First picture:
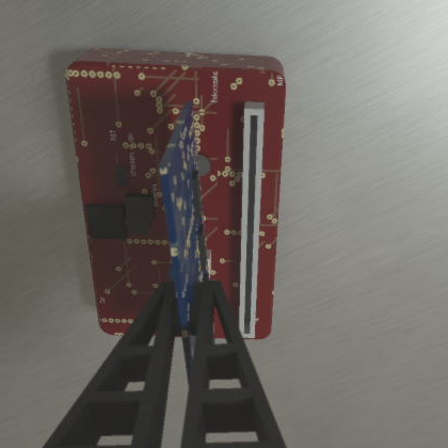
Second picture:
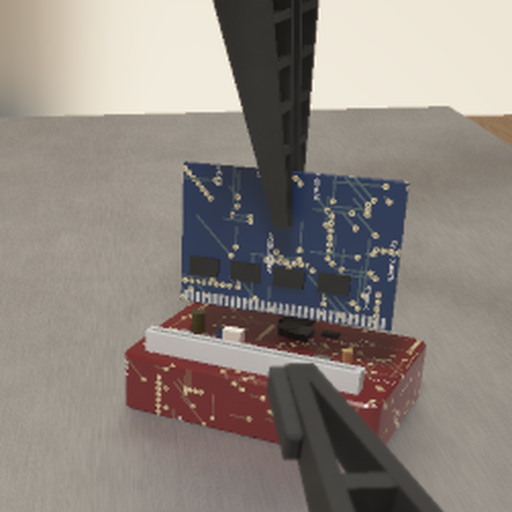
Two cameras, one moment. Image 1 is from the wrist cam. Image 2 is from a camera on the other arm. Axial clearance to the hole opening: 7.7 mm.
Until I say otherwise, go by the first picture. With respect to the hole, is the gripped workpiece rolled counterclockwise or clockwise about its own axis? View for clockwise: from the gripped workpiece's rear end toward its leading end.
Counterclockwise
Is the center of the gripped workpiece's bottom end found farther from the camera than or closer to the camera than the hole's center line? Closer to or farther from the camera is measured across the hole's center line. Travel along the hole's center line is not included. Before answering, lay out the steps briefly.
The first picture: leading end at [201, 231], hole at [250, 236]
The second picture: leading end at [281, 314], hole at [250, 348]
Let g be the gap along the axis, d the offset away from the first picture's camera, and s the offset to the right in the first picture
s ≈ -13.5 mm
In the first picture it looks -1.0 mm out along the axis: 0.44 g + 0.89 d + 0.08 s = -1.0
In the second picture it looks 11.2 mm out along the axis: 0.92 g + 0.18 d - 0.35 s = 11.2
Solving: g = 7.8 mm, d = -3.8 mm
Answer: Closer
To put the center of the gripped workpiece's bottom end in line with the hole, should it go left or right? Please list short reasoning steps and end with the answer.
Leading end at [201, 231], hole at [250, 236]
Gap along the axis ≈ 7.7 mm
Pushed straight in, it lands at [204, 219]
Its miss has a component of 47.5 px left
Scale that way ≈ 3.52 px/mm
Offset = 47.5 / 3.52 = 13.5 mm
Answer: Right
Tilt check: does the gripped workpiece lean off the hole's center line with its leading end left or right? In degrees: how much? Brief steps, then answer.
Leading end at [201, 231]
30 mm back along its center line: [191, 288]
If it were straight, that would be at [190, 288]
The difference has a component of 0.8 px right
At about 4.41 px/mm, that's 0.8 / 4.41 = 0.2 mm
Its rear end leans asin(0.2 / 30) = 0° that way
Answer: 0 deg
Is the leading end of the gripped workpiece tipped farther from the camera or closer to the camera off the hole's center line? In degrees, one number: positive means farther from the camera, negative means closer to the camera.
0
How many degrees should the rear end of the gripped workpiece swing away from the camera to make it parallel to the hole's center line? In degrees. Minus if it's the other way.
0
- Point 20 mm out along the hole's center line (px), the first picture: [248, 271]
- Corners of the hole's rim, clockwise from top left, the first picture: [250, 119], [257, 119], [250, 331], [243, 331]
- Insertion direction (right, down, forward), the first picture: [-0.01, -0.55, 0.84]
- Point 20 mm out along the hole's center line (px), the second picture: [253, 288]
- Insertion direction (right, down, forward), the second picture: [0.03, 0.89, 0.46]
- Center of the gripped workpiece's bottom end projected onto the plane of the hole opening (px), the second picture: [280, 336]
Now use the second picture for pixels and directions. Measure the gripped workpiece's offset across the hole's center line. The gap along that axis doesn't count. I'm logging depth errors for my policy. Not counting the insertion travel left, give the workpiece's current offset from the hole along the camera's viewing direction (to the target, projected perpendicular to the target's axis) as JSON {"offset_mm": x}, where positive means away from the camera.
{"offset_mm": 10.5}
